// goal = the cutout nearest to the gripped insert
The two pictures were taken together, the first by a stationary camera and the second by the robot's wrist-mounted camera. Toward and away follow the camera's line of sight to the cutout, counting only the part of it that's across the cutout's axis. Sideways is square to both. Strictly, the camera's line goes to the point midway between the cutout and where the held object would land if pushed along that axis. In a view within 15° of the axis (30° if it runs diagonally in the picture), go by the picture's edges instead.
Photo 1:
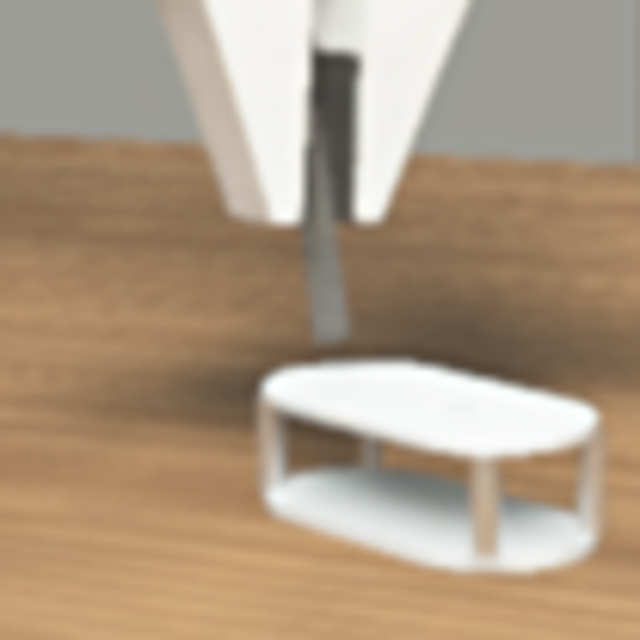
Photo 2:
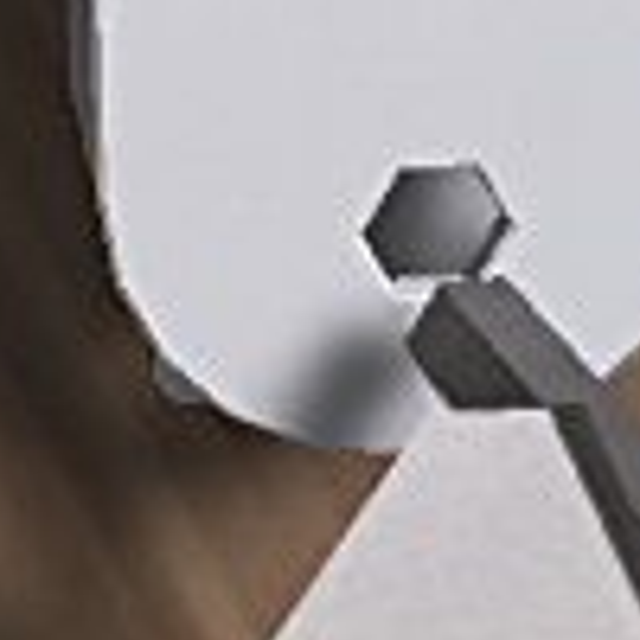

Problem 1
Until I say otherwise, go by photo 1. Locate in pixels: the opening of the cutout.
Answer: (341,380)

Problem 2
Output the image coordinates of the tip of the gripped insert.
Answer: (331,338)

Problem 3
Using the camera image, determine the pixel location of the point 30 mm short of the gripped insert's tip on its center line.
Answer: (310,179)

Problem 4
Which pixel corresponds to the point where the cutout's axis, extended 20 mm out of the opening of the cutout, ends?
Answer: (339,272)

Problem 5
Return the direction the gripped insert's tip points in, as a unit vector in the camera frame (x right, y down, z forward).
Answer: [0.12, 0.98, 0.18]

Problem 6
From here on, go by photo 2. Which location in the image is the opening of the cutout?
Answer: (436,233)

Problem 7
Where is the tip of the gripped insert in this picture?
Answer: (467,332)

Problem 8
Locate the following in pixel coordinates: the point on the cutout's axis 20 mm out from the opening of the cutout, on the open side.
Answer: (522,387)

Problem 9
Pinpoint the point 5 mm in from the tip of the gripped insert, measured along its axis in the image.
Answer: (501,371)

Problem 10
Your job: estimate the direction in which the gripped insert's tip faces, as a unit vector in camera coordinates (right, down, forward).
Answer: [-0.22, -0.44, 0.87]

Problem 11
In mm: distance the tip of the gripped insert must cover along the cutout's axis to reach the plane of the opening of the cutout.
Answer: 7.4 mm

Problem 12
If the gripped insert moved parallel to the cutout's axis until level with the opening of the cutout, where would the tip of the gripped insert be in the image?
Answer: (438,278)

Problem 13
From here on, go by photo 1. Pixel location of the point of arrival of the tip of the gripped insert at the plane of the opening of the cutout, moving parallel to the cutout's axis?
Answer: (332,378)

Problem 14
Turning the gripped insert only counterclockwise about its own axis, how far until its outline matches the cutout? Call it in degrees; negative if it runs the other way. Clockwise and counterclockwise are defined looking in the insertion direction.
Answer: 0

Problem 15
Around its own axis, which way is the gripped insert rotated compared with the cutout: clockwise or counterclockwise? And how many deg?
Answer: 0°

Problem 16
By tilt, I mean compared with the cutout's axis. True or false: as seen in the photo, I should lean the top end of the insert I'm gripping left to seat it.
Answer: False

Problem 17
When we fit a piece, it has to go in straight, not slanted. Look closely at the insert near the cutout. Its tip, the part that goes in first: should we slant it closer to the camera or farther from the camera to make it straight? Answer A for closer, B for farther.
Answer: A

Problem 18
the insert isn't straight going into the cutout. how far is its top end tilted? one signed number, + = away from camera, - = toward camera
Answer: -4°

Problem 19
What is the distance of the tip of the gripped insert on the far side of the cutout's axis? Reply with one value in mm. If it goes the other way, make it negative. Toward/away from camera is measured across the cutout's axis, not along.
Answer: 2.0
